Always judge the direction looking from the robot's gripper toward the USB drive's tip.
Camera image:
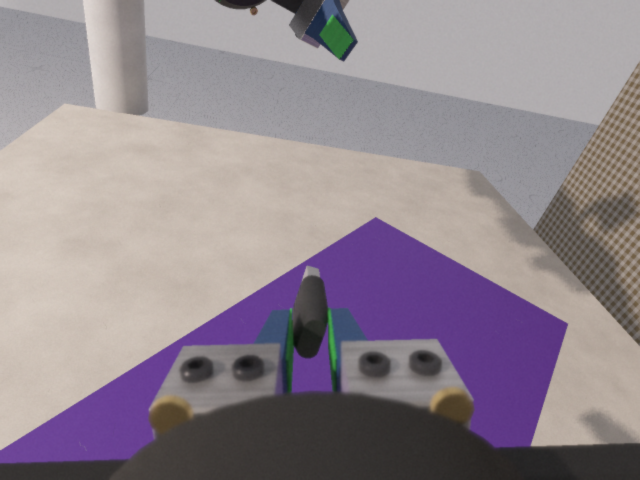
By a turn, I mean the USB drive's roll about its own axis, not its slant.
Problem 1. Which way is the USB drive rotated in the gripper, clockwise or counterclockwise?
Clockwise
